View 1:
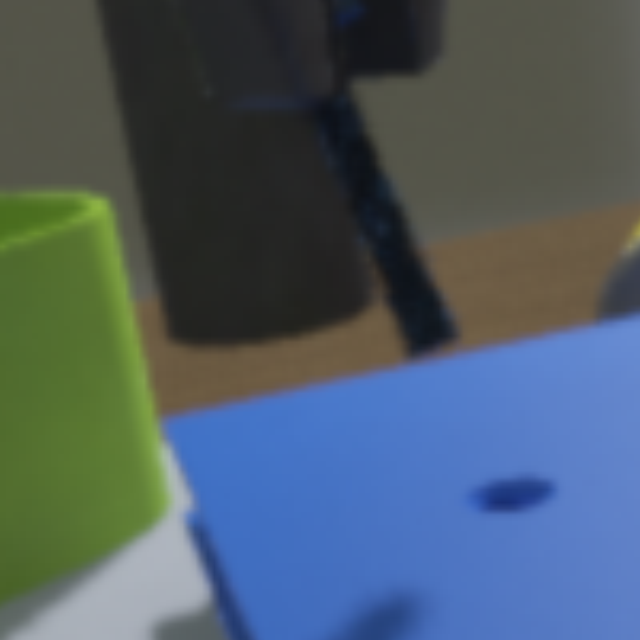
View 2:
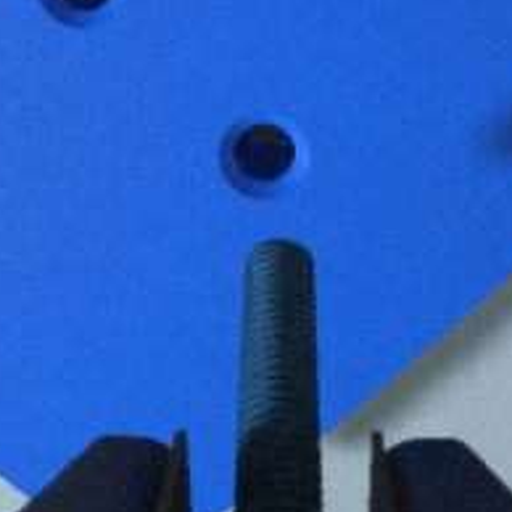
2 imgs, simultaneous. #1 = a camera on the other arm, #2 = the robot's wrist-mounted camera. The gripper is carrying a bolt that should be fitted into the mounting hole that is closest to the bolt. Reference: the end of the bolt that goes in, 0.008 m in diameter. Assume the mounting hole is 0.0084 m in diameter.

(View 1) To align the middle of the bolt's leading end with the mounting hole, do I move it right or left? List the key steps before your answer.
Tip at (434, 348), mounting hole at (510, 495)
Gap along the axis ≈ 20.0 mm
Pushed straight in, it lands at (458, 500)
Its miss has a component of 52.5 px left
Scale that way ≈ 7.9 px/mm
Offset = 52.5 / 7.9 = 6.6 mm
Final answer: Right
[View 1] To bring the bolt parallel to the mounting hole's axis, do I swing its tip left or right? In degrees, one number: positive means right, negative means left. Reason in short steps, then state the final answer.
Tip at (434, 348)
30 mm back along its center line: (337, 118)
If it were straight, that would be at (395, 104)
The difference has a component of 60.4 px left
At about 8.44 px/mm, that's 60.4 / 8.44 = 7.2 mm
Its tail end leans asin(7.2 / 30) = 14° that way, so its tip points right
Final answer: -14
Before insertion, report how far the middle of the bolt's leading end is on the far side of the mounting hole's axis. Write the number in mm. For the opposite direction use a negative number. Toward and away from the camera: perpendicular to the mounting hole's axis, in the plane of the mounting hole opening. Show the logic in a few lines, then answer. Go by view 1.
View 1: tip at (434, 348), mounting hole at (510, 495)
View 2: tip at (279, 263), mounting hole at (264, 157)
Let g be the gap along the axis, d the offset away from view 1's camera, and s the offset to the right in view 1
s ≈ -6.7 mm
In view 1 it looks 19.2 mm out along the axis: 0.94 g + 0.34 d + 0.01 s = 19.2
In view 2 it looks 3.4 mm across the axis (right is positive): -0.77 d - 0.64 s = 3.4
Solving: g = 20.1 mm, d = 1.2 mm
Final answer: 1.2
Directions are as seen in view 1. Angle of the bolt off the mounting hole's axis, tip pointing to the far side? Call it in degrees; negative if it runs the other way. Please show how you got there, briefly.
If it were straight, the bolt would be seen about 75° from end-on
It's seen about 83° from end-on
Its tail end leans 83 - 75 = 8° to the far side, so its tip points to the near side
Final answer: -8
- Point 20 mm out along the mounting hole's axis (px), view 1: (488, 343)
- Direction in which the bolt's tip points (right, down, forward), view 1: [0.38, 0.91, 0.19]
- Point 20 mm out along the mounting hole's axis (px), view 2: (256, 212)
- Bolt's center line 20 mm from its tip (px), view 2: (278, 396)
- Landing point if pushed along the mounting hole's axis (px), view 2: (283, 201)
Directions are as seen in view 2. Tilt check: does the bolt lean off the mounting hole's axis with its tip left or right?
Left
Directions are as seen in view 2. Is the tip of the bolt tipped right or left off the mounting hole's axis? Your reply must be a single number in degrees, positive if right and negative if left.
-2
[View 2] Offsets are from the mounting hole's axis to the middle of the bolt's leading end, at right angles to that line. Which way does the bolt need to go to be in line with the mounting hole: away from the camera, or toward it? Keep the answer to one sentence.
It needs to go toward the camera.
